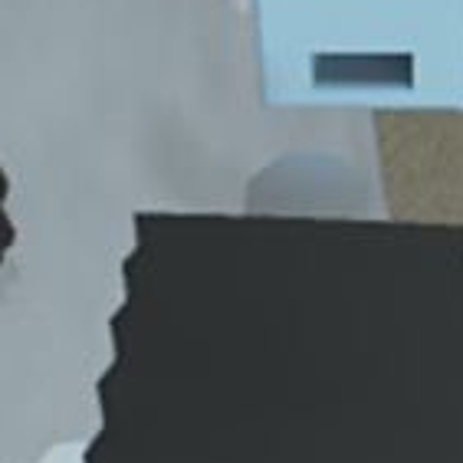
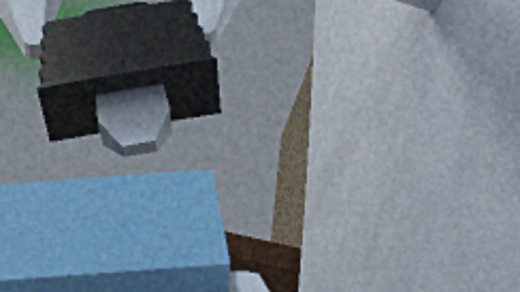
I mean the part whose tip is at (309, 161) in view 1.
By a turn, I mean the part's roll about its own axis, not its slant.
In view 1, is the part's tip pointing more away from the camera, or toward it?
away
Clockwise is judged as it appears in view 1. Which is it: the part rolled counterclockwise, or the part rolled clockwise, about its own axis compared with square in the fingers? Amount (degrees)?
clockwise, 5°
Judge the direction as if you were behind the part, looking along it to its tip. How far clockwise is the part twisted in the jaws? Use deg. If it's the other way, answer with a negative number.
5
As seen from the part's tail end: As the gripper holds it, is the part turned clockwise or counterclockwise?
clockwise
